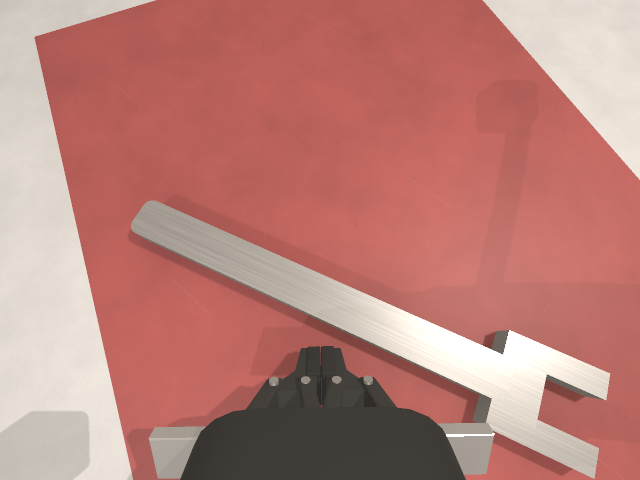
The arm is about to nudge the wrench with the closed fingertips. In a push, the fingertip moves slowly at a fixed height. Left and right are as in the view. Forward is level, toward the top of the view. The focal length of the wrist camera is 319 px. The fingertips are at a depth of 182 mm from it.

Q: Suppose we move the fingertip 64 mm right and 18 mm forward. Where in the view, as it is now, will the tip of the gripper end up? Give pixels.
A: [429, 327]

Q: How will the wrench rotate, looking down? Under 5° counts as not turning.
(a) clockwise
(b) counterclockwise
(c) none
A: b
